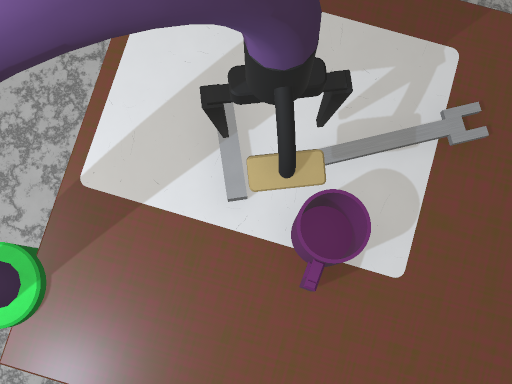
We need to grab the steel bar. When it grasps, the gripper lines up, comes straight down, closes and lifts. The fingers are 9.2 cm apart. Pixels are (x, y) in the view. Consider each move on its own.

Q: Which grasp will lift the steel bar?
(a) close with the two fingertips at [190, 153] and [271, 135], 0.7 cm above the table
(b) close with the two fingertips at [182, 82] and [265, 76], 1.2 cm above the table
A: (a)

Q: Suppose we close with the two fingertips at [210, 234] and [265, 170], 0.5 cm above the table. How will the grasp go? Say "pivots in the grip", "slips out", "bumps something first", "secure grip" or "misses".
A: slips out

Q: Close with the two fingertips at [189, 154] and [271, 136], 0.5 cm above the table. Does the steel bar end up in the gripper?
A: Yes.

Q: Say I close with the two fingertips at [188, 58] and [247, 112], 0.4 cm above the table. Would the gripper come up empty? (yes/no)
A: yes
